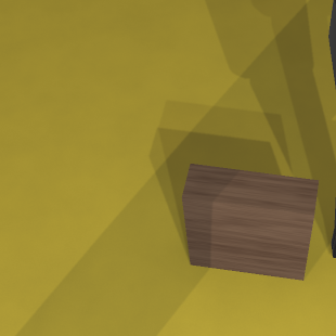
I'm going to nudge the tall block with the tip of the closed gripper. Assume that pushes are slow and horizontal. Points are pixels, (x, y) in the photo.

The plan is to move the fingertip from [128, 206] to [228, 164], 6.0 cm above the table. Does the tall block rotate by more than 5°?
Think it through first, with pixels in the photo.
In the photo, it goes mostly right.
The center of mass is at [250, 225]. Projected to the push's height, it's at [250, 196].
The push's line passes above the center of mass.
Pushing right, above the center of mass, turns it clockwise.
Answer: Yes
